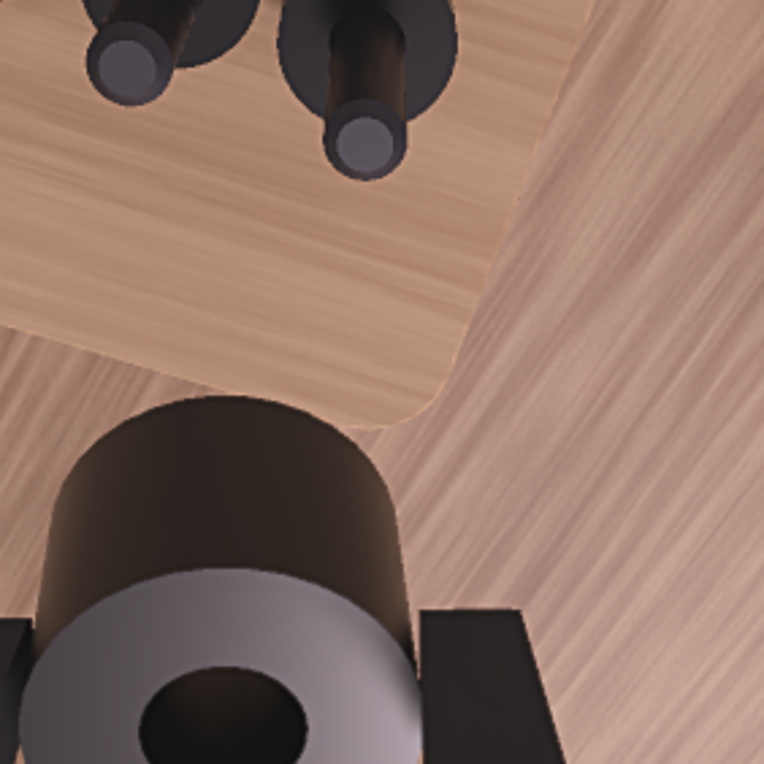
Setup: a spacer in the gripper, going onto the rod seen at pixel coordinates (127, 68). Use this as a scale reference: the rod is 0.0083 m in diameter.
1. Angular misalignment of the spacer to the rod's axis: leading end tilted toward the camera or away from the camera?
Toward

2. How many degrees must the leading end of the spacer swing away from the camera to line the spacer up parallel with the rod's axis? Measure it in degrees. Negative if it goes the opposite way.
3

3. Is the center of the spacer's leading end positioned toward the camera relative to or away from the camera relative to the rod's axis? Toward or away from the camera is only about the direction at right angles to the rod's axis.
Away

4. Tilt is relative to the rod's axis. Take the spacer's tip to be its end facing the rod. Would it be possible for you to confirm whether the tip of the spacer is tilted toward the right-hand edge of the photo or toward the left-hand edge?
It is tilted toward the left-hand edge.

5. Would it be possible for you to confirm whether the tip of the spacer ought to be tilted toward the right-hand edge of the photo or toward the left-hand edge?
It ought to be tilted toward the right-hand edge.

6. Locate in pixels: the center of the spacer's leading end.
[225, 542]

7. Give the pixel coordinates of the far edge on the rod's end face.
[119, 95]

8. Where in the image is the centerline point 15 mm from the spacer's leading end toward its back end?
[223, 704]

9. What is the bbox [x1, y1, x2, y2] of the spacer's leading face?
[50, 393, 397, 676]

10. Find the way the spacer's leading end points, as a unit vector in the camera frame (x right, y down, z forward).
[-0.08, -0.49, 0.87]

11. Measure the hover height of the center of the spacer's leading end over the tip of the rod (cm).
7.07 cm

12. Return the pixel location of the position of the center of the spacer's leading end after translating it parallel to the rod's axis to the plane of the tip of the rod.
[282, 167]
